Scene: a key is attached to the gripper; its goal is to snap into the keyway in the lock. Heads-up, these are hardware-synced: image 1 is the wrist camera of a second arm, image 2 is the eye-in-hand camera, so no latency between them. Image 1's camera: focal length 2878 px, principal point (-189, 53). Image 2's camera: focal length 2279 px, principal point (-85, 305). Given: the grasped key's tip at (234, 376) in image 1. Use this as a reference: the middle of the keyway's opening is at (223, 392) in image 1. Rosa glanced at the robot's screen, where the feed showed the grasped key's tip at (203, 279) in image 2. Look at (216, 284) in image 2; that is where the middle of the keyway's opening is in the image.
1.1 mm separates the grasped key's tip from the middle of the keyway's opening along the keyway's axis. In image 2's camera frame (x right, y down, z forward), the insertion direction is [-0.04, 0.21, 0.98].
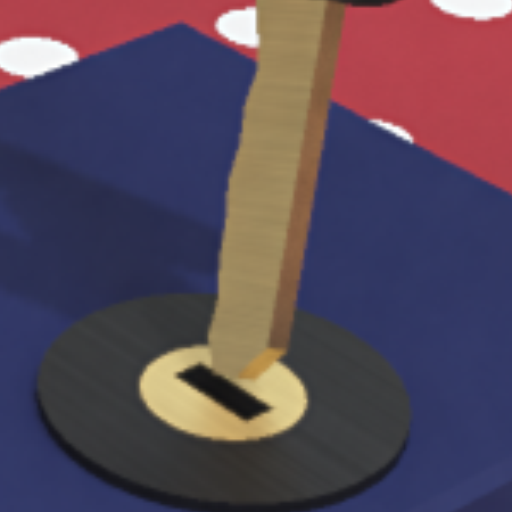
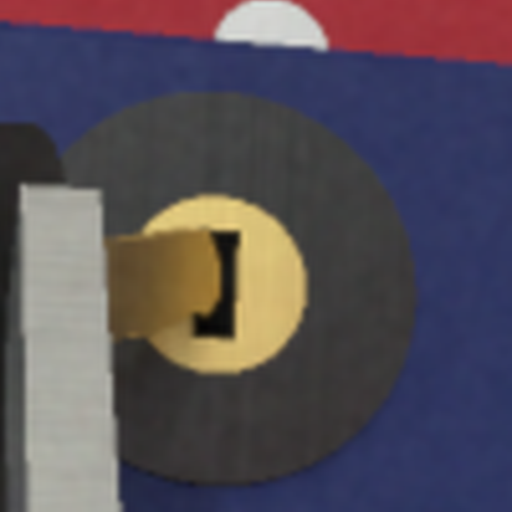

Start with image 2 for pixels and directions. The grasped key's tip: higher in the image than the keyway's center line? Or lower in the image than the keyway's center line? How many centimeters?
higher, 0.01 cm
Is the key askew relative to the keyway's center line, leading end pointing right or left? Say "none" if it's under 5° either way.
right
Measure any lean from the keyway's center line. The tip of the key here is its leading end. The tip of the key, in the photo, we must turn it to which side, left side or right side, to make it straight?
left
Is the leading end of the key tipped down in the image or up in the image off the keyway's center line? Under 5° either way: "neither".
up
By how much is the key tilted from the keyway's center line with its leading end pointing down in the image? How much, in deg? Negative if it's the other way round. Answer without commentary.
-15
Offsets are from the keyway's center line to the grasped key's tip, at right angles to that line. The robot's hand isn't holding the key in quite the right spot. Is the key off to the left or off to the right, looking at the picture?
It's off to the left.
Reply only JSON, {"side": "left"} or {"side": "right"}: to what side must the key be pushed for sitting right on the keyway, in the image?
{"side": "right"}
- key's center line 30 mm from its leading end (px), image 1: (292, 33)
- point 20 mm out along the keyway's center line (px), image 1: (243, 190)
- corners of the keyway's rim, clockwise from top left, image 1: (172, 375), (200, 362), (274, 409), (246, 422)
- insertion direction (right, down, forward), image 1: [-0.02, 0.89, 0.46]
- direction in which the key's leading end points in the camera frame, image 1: [-0.18, 0.98, -0.06]
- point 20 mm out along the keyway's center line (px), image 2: (262, 221)
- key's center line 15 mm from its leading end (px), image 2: (137, 293)
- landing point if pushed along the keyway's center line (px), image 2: (200, 282)
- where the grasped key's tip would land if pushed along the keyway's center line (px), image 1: (233, 387)
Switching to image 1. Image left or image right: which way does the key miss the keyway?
Image right
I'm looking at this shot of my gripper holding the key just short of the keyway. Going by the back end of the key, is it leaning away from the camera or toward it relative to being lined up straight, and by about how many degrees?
Away from the camera, 32°
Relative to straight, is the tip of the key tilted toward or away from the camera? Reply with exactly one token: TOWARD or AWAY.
TOWARD
